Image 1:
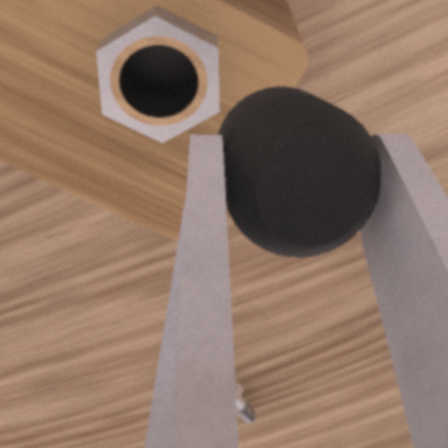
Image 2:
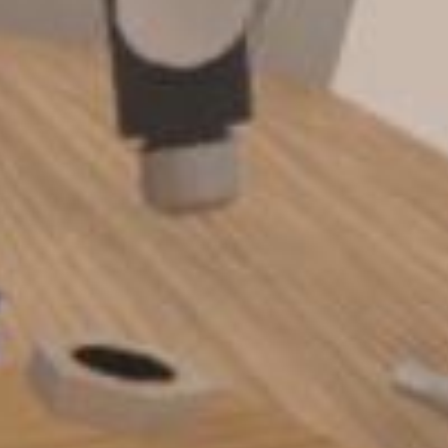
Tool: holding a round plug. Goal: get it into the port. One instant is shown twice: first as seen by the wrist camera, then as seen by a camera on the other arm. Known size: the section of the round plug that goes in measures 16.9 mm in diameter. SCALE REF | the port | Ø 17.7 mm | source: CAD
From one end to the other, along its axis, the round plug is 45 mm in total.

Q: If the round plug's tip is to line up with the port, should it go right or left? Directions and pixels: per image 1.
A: left
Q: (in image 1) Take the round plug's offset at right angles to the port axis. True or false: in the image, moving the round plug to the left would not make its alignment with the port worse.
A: True
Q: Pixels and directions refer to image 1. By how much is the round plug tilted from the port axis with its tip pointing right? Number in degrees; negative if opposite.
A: -2
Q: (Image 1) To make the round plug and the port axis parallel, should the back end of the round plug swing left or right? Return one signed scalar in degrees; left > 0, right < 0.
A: +2
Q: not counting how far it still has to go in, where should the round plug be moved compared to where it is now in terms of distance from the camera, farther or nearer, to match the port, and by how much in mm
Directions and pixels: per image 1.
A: nearer, 2 mm
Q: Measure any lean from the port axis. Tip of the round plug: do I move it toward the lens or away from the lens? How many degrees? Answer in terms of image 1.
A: Toward the lens, 20°
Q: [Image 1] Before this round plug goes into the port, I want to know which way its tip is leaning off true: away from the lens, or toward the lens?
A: Away from the lens
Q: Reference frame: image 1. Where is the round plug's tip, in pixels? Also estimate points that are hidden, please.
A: x=270, y=138
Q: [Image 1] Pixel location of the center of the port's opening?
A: x=158, y=82
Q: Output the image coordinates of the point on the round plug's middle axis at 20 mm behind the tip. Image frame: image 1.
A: x=285, y=157
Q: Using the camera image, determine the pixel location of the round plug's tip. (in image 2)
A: x=193, y=210
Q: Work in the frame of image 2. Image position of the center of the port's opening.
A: x=123, y=364
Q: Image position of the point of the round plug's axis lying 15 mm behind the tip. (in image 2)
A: x=185, y=122
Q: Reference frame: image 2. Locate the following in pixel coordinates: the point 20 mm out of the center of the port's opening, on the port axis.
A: x=152, y=248
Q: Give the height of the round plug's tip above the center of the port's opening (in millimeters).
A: 23
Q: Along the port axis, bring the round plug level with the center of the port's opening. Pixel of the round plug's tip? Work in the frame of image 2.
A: x=161, y=335
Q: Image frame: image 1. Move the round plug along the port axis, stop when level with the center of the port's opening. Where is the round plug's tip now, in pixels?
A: x=261, y=89
